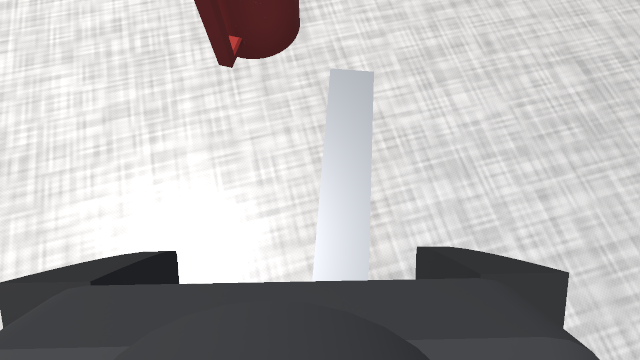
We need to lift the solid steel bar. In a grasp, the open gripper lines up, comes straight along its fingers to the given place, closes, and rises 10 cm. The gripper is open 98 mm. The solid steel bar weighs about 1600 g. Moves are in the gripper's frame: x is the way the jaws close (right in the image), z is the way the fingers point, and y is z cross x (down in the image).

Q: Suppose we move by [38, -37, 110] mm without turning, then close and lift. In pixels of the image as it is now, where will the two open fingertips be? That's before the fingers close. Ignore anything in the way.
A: [287, 158] and [422, 156]

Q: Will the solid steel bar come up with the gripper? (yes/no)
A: no
